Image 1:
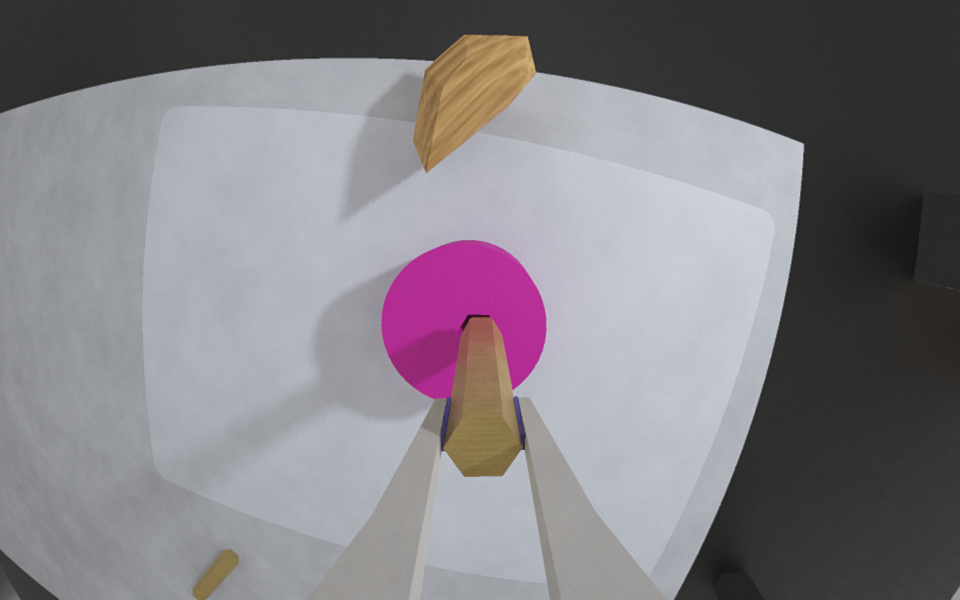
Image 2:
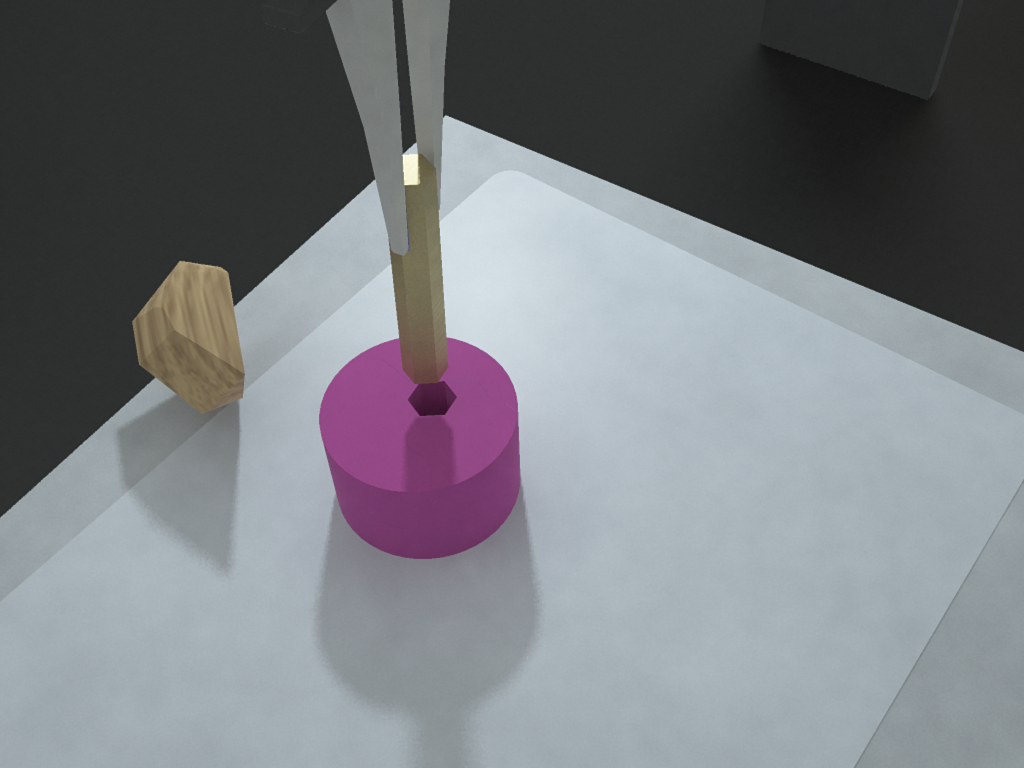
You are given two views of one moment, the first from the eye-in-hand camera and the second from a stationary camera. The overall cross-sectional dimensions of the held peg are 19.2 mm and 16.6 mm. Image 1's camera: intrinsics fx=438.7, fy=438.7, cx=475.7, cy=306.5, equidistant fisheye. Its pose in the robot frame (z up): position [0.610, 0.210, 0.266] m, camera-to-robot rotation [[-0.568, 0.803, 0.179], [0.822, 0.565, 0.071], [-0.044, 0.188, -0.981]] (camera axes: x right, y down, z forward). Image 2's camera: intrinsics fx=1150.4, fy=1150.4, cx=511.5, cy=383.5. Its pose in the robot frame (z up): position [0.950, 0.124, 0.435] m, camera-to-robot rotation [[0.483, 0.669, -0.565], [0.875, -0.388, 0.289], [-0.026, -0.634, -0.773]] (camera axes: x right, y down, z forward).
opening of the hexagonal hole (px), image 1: (478, 332)
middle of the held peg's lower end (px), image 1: (481, 334)
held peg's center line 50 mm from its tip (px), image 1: (482, 371)
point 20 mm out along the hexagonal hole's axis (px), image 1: (476, 343)
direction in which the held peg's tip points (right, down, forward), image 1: [0.01, -0.20, 0.98]
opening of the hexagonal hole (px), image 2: (432, 398)
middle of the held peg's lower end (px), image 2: (425, 368)
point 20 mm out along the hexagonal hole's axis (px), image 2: (428, 368)
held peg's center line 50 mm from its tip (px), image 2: (418, 282)
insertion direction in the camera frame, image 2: [0.03, 0.63, 0.77]
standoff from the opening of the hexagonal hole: 16.1 mm
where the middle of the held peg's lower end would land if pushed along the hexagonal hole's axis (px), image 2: (428, 392)
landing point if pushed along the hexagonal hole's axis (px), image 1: (482, 326)

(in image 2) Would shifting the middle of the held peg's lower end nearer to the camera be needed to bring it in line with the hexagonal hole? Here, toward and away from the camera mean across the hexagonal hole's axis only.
yes

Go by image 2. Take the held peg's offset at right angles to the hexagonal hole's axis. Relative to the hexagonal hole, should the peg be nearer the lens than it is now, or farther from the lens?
Nearer

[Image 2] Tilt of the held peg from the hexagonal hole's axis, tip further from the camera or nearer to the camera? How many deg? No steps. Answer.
nearer, 1°

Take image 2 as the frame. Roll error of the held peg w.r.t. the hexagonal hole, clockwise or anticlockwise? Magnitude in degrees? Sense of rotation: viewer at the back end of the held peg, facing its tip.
anticlockwise, 2°

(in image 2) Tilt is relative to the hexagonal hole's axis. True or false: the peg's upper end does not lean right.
false

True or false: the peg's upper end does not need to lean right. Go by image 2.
true

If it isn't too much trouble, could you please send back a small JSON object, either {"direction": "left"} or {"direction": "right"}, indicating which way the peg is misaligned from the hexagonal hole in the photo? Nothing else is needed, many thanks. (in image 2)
{"direction": "left"}

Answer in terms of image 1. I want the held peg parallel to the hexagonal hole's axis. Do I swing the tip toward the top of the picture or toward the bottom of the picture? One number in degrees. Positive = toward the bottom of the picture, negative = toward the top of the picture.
1

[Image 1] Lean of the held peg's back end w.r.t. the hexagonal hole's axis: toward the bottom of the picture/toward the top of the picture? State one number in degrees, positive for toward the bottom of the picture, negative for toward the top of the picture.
1
